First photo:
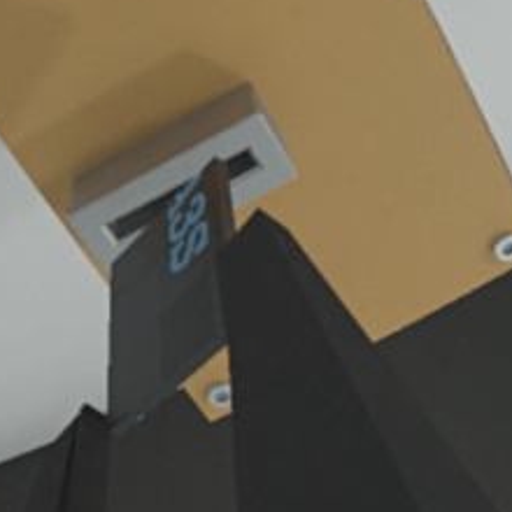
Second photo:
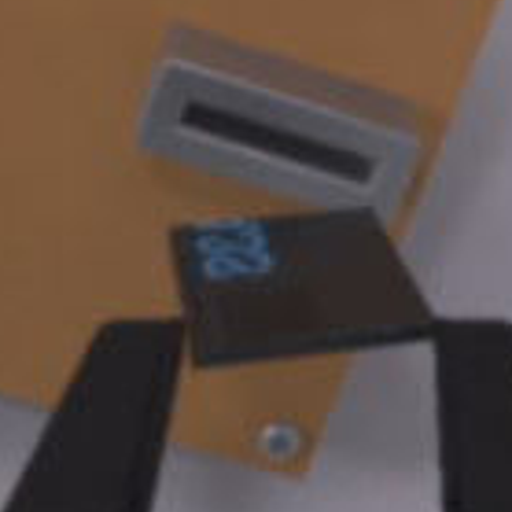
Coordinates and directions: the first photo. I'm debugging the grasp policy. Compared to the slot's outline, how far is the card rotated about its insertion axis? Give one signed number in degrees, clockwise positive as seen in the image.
-22°
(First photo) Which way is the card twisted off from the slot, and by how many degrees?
Counterclockwise, 22°
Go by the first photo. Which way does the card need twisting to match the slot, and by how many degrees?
Clockwise, 22°
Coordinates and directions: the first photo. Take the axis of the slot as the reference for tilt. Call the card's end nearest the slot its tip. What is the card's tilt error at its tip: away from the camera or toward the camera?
The tip is off by 9° toward the camera.
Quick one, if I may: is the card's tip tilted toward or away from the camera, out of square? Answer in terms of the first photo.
Toward
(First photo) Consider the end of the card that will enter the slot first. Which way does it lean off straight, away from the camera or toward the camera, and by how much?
Toward the camera, 9°
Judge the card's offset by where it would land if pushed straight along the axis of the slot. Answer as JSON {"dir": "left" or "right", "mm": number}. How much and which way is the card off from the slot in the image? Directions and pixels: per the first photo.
{"dir": "left", "mm": 2.3}
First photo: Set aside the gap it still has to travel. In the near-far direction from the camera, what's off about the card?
It's too near the camera.
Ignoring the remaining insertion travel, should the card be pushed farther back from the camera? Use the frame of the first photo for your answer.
Yes.
